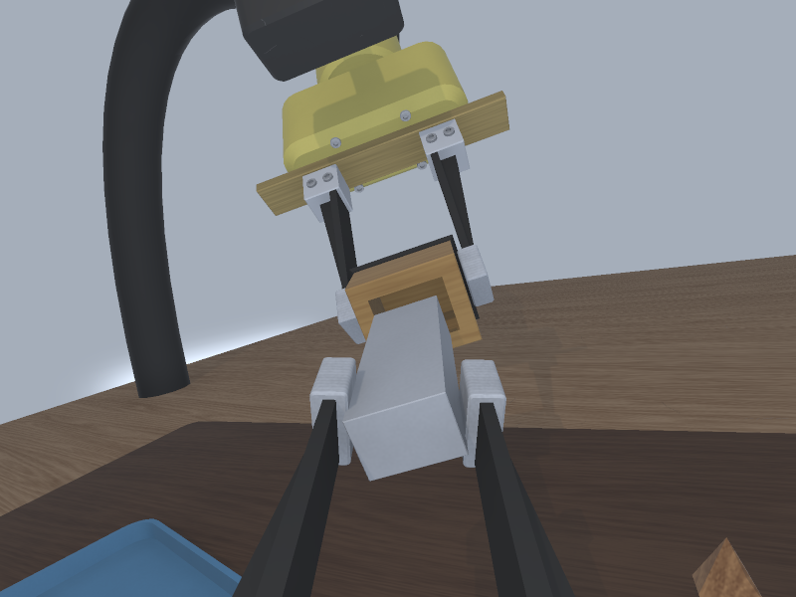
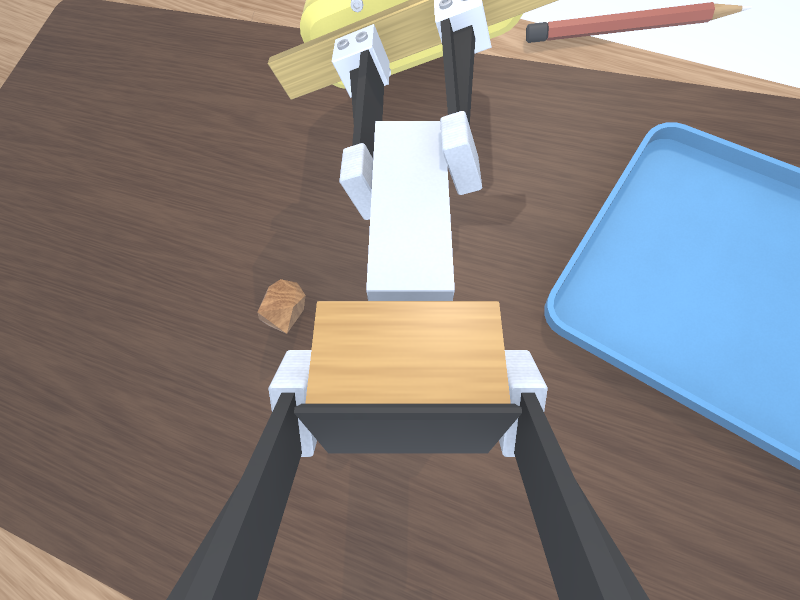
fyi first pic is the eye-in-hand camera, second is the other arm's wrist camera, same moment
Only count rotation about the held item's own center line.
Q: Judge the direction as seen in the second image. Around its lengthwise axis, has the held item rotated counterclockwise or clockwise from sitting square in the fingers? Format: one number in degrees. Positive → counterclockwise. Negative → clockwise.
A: -20

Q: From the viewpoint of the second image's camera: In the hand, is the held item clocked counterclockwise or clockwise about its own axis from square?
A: clockwise
